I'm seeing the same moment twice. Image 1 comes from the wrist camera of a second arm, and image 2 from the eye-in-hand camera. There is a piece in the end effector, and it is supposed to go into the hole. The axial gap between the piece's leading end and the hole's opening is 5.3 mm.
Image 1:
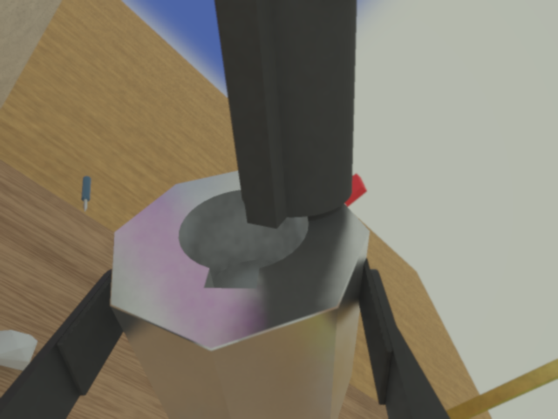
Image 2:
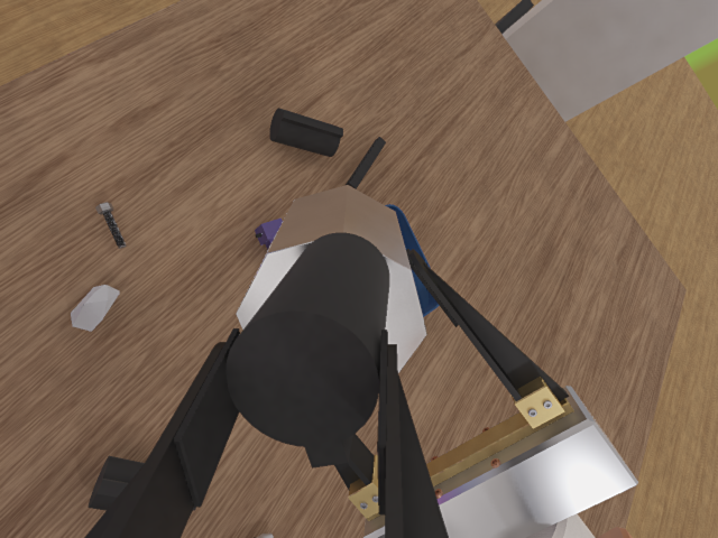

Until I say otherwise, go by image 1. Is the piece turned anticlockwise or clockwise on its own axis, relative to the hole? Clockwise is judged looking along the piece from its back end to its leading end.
clockwise
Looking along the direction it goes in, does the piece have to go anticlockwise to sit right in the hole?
Yes
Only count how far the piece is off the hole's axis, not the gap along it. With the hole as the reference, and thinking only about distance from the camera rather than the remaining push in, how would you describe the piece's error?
Further from the camera than the target
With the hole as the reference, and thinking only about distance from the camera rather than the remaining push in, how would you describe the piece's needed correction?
Closer to the camera
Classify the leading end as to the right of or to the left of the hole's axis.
right
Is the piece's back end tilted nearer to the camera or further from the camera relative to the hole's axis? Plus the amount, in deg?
further, 8 deg
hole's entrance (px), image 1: (243, 224)
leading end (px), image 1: (296, 189)
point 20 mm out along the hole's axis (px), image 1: (236, 173)
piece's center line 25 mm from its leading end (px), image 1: (292, 120)
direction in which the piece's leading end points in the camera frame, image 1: [0.08, 0.88, 0.47]
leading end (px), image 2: (342, 278)
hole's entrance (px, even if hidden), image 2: (329, 316)
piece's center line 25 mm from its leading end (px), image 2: (333, 302)
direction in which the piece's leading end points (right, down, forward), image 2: [0.10, -0.31, 0.94]
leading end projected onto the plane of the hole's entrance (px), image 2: (342, 273)
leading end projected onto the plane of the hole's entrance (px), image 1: (296, 201)
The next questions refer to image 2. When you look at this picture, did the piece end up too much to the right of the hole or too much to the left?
right
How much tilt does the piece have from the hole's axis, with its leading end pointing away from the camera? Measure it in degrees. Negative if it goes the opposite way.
4
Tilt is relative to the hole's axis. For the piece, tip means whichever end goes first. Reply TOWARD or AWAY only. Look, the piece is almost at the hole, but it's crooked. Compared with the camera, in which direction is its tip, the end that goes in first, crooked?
AWAY
